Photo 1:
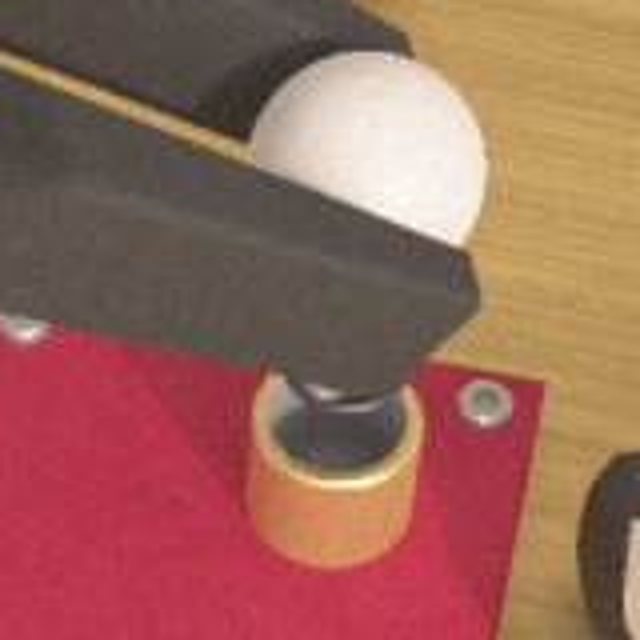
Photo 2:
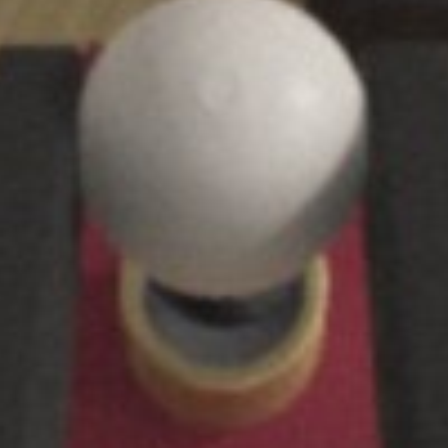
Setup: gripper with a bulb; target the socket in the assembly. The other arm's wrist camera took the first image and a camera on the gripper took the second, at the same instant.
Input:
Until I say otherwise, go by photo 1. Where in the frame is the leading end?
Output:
[345, 364]

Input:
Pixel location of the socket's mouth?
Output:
[337, 416]

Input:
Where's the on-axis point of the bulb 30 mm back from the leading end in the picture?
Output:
[369, 124]

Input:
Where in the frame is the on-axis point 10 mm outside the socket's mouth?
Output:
[344, 346]

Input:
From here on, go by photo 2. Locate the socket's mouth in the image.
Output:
[223, 280]

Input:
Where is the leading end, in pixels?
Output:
[223, 249]

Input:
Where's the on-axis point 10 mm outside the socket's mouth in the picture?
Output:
[222, 242]

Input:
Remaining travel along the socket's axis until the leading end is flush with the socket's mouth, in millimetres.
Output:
7.4 mm

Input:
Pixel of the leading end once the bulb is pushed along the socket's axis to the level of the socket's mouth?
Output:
[223, 277]

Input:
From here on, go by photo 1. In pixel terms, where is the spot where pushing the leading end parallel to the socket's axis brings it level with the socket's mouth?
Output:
[340, 416]
